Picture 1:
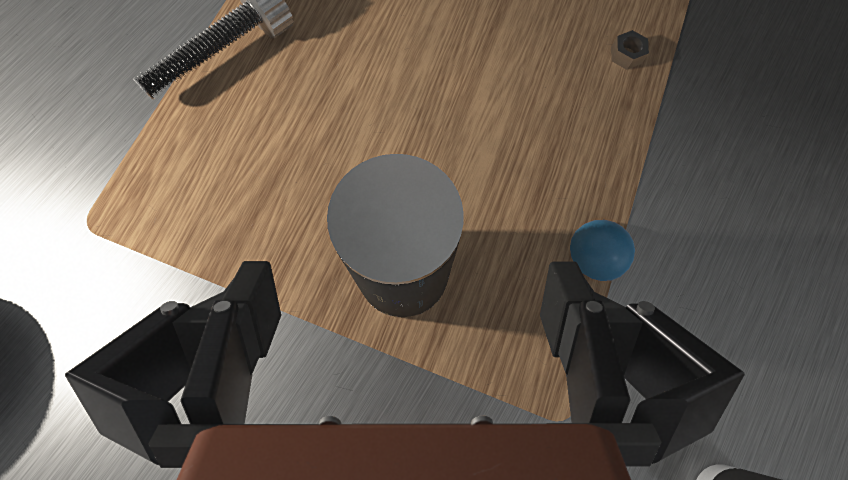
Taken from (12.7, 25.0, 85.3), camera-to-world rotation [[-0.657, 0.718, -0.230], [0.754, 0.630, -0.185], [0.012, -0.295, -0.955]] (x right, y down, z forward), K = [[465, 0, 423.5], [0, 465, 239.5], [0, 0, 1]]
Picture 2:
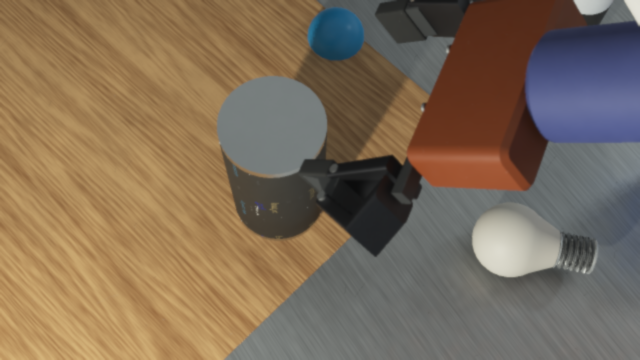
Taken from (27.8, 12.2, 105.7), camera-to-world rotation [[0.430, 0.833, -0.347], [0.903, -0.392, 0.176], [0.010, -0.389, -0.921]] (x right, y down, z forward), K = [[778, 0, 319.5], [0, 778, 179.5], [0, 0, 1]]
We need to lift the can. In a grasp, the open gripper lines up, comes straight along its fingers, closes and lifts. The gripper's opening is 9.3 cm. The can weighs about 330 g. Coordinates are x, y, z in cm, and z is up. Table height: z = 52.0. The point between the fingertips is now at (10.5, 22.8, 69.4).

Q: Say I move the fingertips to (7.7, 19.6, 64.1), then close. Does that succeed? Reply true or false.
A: true
